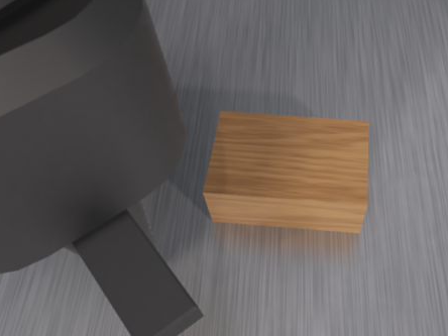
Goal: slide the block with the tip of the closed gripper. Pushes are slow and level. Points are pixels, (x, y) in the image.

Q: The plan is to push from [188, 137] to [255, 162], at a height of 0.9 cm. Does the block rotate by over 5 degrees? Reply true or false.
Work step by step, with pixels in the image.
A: In the image, it goes mostly right.
The center of mass is at [289, 171]. Projected to the push's height, it's at [290, 175].
The push's line passes through the center of mass.
Pushing right, through the center of mass, slides it with almost no turn.
Answer: false
